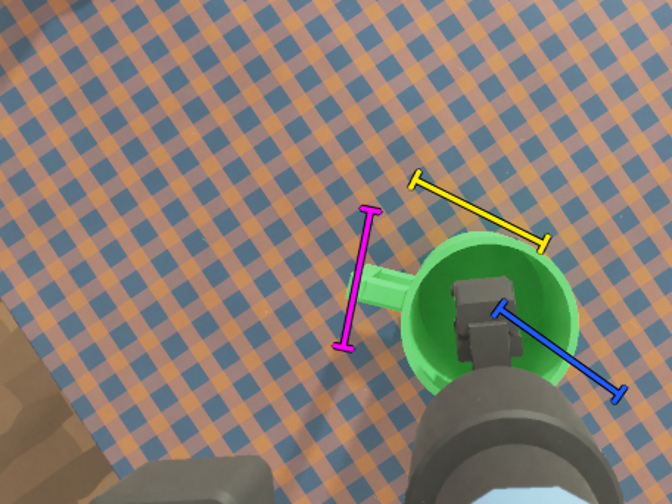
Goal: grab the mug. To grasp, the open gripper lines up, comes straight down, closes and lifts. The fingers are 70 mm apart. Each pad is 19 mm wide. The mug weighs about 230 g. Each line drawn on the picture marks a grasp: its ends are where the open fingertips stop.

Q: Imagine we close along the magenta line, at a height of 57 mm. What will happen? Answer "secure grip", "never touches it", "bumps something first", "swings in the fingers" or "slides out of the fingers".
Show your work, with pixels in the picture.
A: Open fingertips: (343, 347) and (370, 210)
Way in: clear.
The fingers overlap it by 25 mm from their tips.
Width at the pads: 12 mm
Once gripped, the pads press on it head-on.
Weight: about 230 g
Center of mass: (472, 305), 56 mm horizontally from the middle of where it's gripped
The pads can hold that.
Answer: secure grip
